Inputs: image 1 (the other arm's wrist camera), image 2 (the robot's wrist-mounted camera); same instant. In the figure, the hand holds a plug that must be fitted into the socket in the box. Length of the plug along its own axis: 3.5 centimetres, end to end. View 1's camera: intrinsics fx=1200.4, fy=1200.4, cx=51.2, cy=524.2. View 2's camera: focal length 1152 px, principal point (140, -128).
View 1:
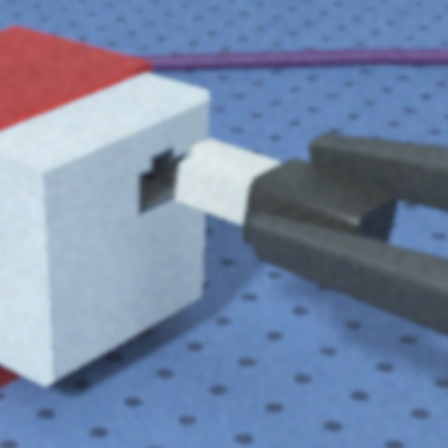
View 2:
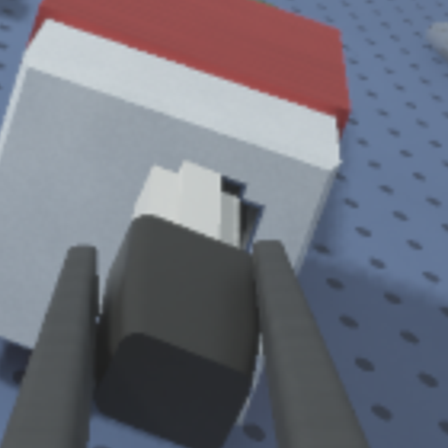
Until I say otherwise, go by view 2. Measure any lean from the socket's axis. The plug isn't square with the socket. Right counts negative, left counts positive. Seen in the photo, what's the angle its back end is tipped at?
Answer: -3°
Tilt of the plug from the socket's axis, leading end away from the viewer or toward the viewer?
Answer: toward
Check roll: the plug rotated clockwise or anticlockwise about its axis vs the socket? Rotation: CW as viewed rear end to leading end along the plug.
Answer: clockwise
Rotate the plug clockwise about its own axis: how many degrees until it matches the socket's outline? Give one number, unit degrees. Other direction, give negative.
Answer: -5
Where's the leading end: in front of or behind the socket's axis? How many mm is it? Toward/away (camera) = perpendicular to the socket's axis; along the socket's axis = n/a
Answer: in front, 7.6 mm
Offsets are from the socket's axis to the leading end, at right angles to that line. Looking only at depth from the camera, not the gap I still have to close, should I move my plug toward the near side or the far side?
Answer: Toward the far side.
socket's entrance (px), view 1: (161, 183)
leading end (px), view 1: (196, 172)
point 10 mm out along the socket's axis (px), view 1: (202, 198)
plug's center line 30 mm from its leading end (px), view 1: (344, 225)
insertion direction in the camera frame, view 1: [-0.70, -0.42, 0.57]
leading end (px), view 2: (186, 201)
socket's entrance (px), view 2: (210, 215)
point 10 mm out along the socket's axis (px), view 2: (205, 252)
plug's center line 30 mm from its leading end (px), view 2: (174, 357)
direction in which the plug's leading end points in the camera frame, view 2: [0.08, -0.26, 0.96]
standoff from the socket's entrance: 12.2 mm
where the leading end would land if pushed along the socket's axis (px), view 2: (193, 160)
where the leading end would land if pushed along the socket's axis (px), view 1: (145, 155)
